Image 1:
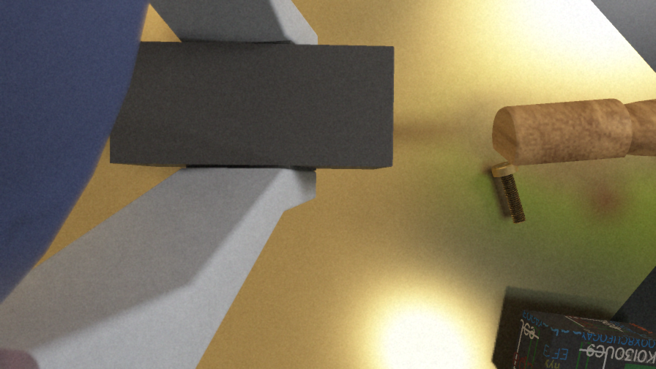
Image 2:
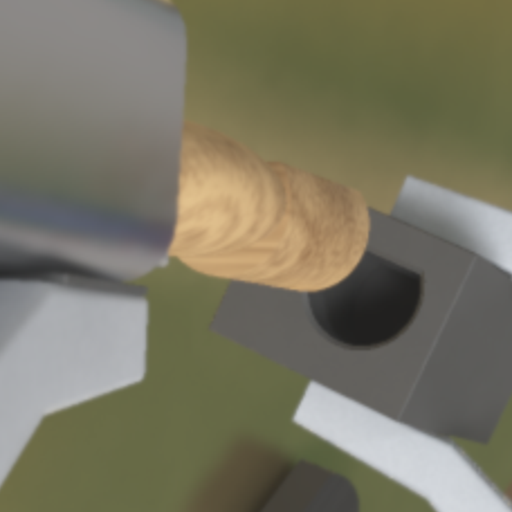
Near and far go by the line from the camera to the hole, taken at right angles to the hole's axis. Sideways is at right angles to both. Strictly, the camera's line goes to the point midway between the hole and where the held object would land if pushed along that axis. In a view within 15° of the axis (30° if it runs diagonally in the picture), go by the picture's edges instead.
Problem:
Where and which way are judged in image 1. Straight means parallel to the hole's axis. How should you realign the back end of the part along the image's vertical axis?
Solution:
Tilt it down
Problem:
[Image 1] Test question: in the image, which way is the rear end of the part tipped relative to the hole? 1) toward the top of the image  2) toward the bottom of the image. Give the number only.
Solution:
1
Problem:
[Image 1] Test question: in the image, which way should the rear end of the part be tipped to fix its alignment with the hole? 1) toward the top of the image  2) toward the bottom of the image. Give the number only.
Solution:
2
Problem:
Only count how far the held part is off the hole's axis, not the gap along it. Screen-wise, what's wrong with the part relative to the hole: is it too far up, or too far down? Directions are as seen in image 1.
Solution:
It's too far down on the screen.
